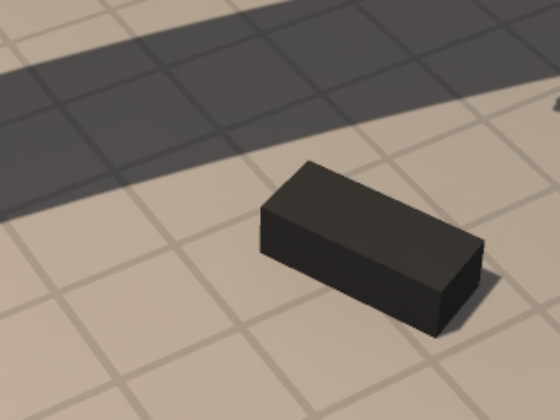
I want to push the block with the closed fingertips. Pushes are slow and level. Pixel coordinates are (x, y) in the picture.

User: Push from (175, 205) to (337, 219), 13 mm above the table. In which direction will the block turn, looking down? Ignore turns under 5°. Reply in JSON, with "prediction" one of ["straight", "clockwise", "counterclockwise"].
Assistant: {"prediction": "clockwise"}
